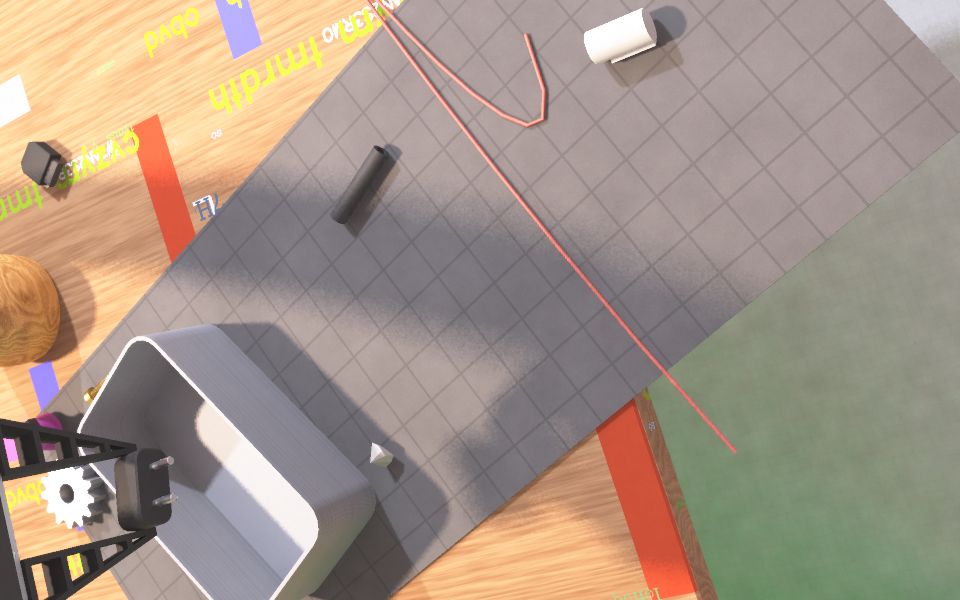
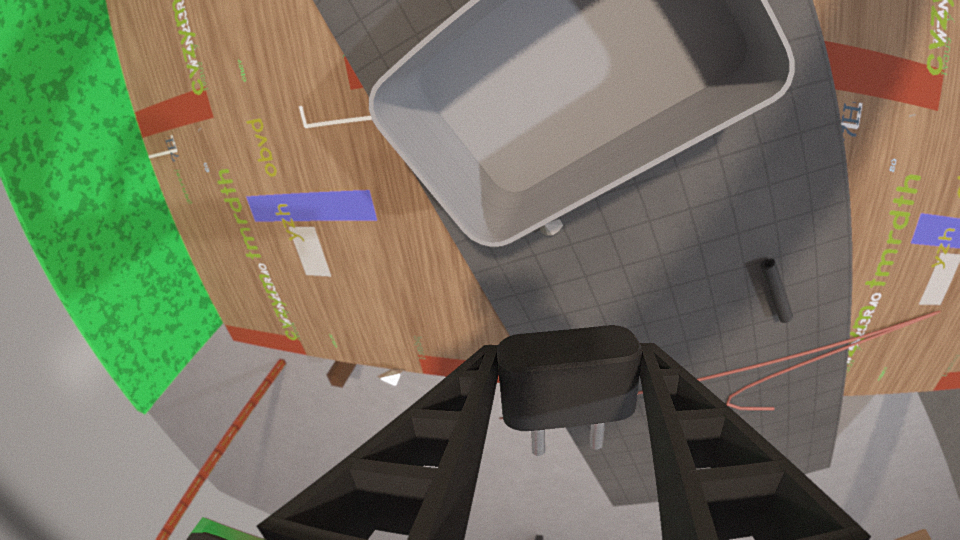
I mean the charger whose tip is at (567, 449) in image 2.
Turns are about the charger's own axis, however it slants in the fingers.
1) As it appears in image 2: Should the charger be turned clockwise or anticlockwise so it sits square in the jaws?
Clockwise

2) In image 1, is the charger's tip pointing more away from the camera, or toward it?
Toward
